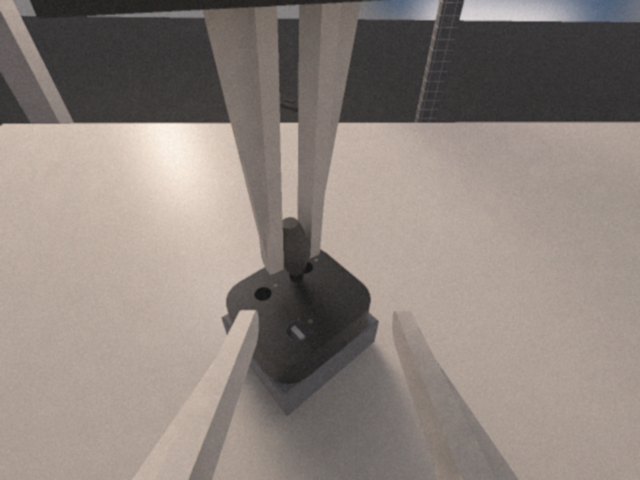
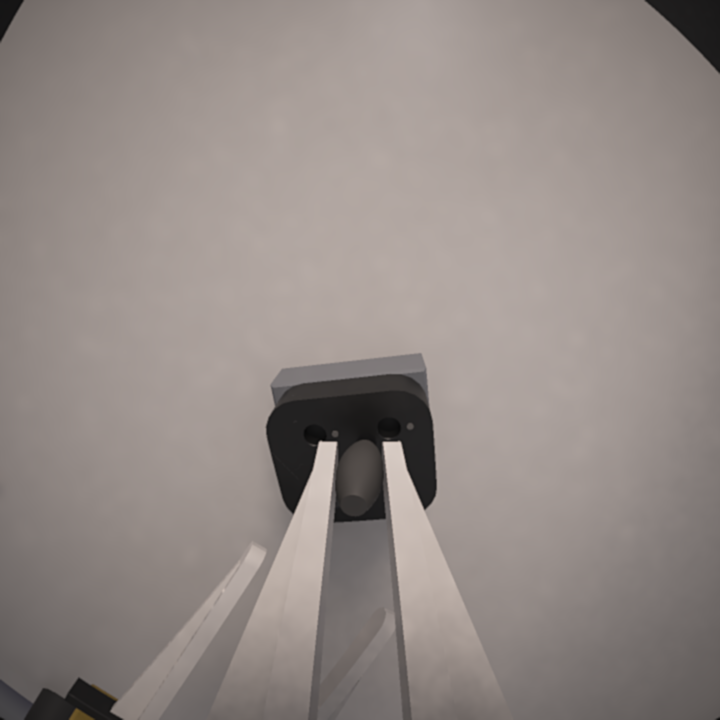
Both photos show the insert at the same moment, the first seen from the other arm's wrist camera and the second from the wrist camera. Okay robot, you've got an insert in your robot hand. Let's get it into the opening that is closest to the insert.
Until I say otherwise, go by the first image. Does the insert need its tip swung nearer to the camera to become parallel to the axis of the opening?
yes
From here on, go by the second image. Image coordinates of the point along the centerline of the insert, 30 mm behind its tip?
(355, 496)
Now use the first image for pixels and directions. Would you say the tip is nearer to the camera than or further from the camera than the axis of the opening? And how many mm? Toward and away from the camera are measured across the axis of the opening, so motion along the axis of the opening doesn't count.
nearer, 7 mm
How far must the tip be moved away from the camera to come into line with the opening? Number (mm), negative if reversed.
7
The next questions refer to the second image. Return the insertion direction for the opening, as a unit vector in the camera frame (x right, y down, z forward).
[0.05, -0.28, 0.96]
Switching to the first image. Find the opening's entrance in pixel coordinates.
(305, 267)
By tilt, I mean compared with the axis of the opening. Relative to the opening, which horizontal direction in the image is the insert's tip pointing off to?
Right
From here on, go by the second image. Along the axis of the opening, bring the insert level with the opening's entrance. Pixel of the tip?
(366, 439)
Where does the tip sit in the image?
(366, 441)
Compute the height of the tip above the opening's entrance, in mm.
1 mm
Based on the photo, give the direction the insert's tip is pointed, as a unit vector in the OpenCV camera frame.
[0.11, -0.29, 0.95]
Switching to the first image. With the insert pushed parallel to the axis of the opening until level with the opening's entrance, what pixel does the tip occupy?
(296, 279)
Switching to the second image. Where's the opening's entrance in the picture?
(388, 428)
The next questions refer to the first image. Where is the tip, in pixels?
(296, 277)
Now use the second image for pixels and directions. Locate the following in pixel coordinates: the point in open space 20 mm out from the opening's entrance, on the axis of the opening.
(389, 460)
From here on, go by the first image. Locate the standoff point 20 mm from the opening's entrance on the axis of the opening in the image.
(304, 236)
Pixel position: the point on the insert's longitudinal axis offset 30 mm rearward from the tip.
(290, 230)
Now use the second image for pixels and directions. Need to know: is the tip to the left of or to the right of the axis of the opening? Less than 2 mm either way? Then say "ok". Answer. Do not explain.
left
